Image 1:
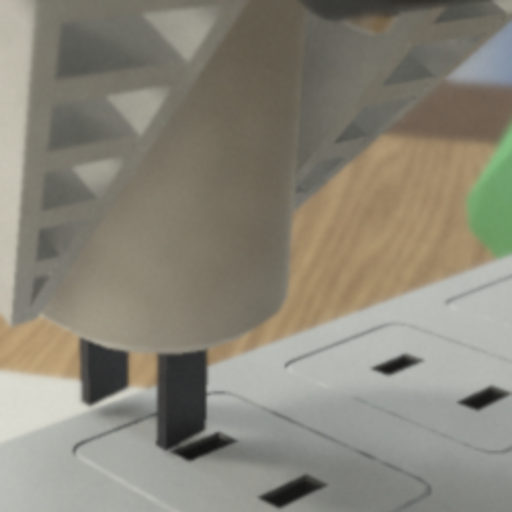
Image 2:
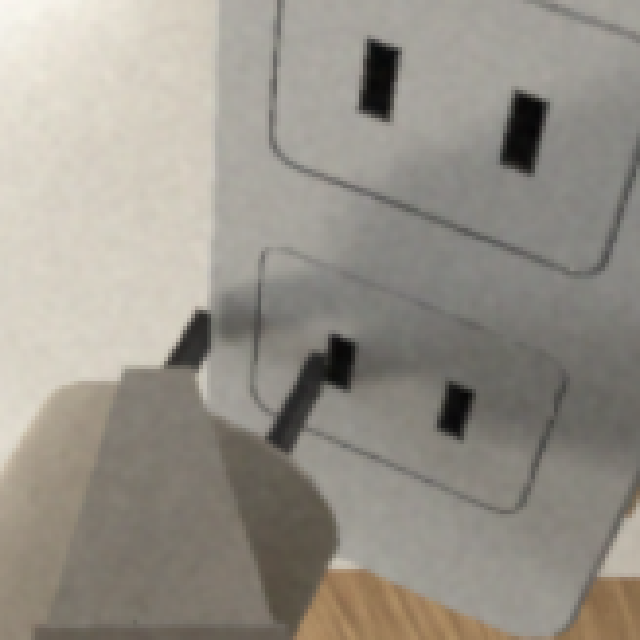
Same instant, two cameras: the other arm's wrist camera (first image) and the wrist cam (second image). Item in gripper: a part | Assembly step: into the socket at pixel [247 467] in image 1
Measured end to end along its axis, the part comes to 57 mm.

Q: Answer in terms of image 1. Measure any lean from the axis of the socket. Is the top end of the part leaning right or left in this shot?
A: Left.
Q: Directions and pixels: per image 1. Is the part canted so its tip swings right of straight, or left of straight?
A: Right
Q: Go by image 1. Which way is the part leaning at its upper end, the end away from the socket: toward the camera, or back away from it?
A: Toward the camera
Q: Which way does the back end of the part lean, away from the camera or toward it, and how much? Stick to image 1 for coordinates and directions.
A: Toward the camera, 6 degrees.
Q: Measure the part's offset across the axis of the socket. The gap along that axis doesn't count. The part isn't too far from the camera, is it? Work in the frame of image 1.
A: Yes, it is.
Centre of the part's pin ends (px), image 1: (142, 418)
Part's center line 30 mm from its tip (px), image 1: (141, 170)
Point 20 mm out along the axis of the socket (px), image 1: (261, 293)
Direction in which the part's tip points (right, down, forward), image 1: [0.03, 0.87, 0.50]
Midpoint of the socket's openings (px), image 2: (397, 386)
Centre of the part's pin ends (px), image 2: (261, 347)
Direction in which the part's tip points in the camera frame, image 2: [0.45, -0.77, 0.45]
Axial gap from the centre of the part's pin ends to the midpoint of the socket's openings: 0.7 mm
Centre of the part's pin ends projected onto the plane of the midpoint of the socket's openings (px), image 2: (264, 342)
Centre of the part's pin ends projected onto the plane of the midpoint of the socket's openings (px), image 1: (141, 423)
